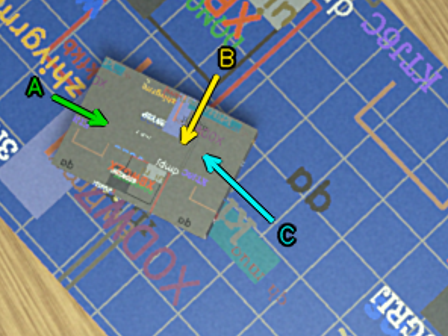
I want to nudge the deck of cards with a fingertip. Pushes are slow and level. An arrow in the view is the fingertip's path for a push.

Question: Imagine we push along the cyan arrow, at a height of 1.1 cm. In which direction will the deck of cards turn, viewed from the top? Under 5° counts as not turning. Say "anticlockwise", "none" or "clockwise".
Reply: anticlockwise
